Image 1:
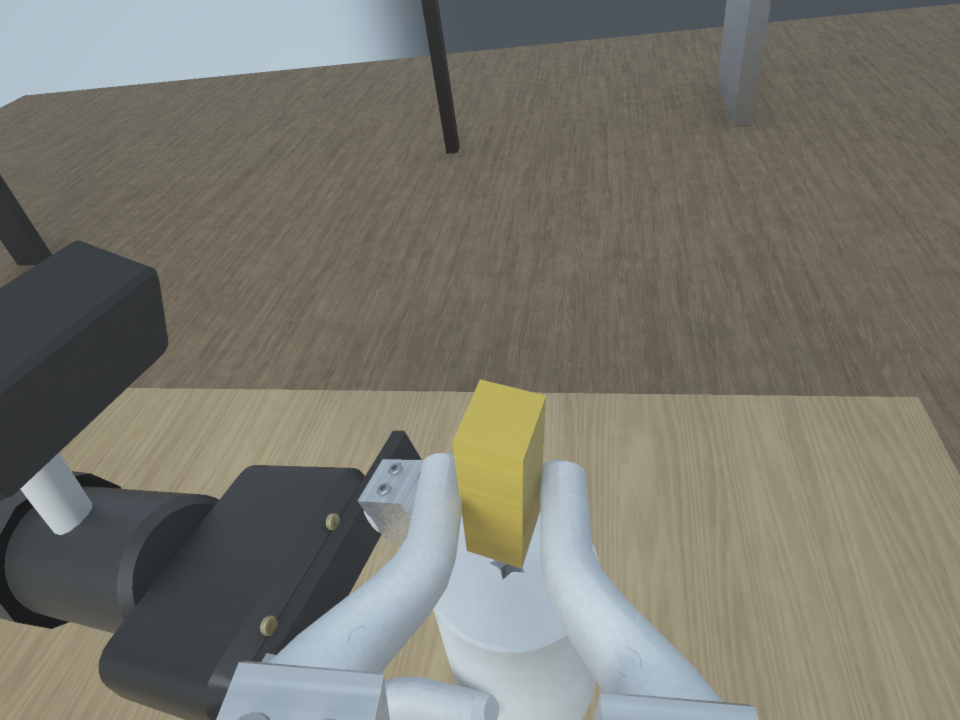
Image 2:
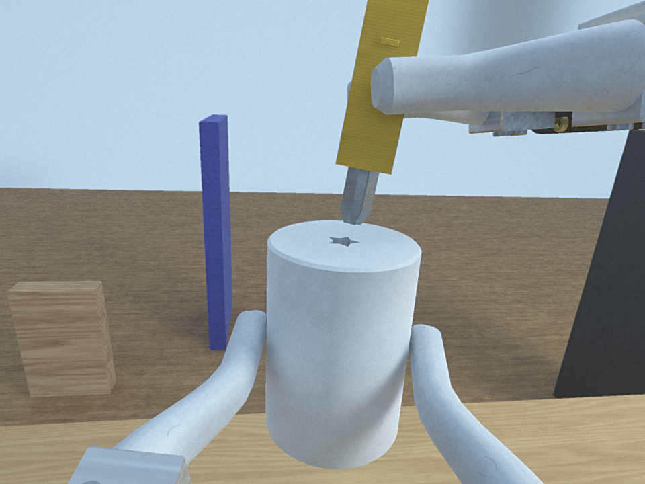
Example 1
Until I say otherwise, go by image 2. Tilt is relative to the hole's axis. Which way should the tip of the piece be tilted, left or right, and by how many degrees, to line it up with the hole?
Right, 7 degrees
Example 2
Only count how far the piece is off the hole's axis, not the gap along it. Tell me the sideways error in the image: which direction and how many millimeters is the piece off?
Right, 1.7 mm
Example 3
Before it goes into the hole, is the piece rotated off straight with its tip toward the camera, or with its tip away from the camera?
It's rotated with its tip toward the camera.
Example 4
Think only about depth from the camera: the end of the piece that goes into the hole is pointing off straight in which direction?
Toward the camera
